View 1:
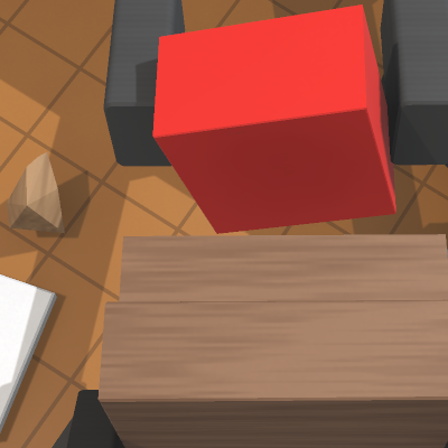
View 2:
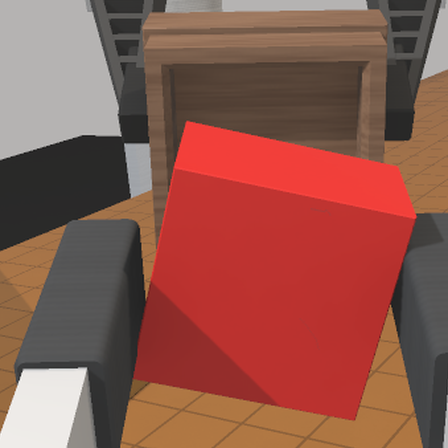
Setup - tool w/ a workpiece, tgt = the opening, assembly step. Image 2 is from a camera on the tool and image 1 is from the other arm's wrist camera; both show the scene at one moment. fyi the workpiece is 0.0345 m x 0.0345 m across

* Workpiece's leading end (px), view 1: (282, 178)
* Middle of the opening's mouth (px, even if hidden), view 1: (284, 300)
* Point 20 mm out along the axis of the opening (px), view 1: (283, 190)
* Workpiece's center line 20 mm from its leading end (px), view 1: (283, 82)
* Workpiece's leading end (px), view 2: (269, 239)
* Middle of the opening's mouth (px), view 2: (267, 160)
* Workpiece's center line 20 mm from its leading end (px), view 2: (269, 300)
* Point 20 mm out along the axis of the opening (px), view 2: (268, 203)
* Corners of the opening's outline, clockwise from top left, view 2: (168, 71), (363, 67), (359, 243), (178, 247)
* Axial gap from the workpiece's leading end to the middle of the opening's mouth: 25 mm
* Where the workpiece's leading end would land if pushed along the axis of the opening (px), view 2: (268, 181)
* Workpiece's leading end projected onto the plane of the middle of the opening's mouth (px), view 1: (284, 311)
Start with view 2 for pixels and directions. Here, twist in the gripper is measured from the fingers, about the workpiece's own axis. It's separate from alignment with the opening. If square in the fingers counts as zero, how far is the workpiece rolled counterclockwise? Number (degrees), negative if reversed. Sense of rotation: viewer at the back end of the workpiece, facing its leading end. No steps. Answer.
-14
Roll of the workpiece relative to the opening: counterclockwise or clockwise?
Clockwise
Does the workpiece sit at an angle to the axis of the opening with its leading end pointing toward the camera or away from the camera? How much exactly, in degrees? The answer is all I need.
0 degrees
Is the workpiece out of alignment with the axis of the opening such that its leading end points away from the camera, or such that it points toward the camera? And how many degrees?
0 degrees
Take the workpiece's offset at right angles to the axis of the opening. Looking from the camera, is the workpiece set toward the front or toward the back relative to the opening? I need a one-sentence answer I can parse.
It is set toward the back.
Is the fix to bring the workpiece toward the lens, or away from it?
Toward the lens, 4 mm.
